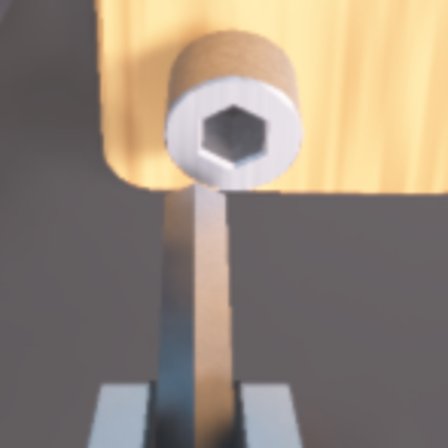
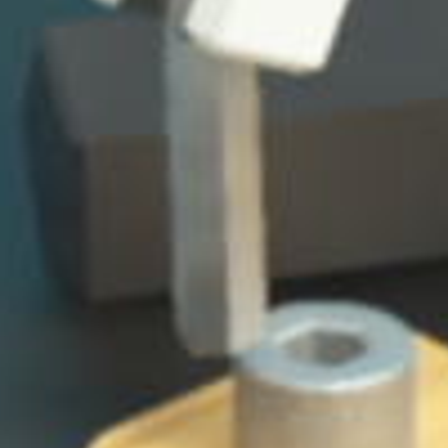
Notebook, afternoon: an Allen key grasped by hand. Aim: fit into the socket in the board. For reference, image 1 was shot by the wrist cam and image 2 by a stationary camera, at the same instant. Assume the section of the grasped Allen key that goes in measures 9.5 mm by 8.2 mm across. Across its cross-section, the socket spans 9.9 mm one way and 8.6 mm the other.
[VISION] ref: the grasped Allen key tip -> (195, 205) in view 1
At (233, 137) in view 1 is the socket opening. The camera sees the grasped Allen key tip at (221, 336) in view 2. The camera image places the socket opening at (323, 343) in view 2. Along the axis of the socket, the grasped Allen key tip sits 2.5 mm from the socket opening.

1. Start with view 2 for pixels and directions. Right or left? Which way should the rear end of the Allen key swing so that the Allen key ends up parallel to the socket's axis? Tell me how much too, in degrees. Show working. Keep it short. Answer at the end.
Tip at (221, 336)
30 mm back along its center line: (211, 77)
If it were straight, that would be at (216, 70)
The difference has a component of 5.5 px left
At about 9.88 px/mm, that's 5.5 / 9.88 = 0.6 mm
Its rear end leans asin(0.6 / 30) = 1° that way, so its tip points right
Answer: right, 1°
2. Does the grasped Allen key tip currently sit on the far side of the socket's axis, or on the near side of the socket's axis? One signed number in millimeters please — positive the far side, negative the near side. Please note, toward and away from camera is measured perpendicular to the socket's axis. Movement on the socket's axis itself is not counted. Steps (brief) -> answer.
View 2: tip at (221, 336), socket at (323, 343)
View 1: tip at (195, 205), socket at (233, 137)
Let g be the gap along the axis, d the offset away from view 2's camera, and s the offset to the right in view 2
s ≈ -10.6 mm
In view 2 it looks 0.8 mm out along the axis: 0.89 g + 0.46 d = 0.8
In view 1 it looks 9.1 mm out along the axis: 0.6 g - 0.56 d - 0.57 s = 9.1
Solving: g = 2.4 mm, d = -2.9 mm
Answer: -2.9
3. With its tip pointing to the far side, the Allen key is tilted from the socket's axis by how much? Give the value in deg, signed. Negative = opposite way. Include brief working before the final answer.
If it were straight, the Allen key would be seen about 63° from end-on
It's seen about 60° from end-on
Its rear end leans 63 - 60 = 3° to the near side, so its tip points to the far side
Answer: +3
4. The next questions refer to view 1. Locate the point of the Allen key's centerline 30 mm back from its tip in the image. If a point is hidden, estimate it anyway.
(195, 398)
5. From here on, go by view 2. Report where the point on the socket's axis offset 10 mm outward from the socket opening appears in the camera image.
(323, 256)
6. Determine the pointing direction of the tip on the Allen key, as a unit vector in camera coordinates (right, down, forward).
[0.04, 0.92, 0.39]
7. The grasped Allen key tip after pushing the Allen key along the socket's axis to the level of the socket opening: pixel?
(221, 357)
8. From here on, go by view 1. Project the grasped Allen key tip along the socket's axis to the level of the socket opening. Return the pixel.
(195, 193)
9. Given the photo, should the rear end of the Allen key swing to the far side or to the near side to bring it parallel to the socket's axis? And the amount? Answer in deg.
near side, 3°
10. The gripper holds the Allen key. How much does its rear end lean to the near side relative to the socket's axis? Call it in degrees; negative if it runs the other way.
-3
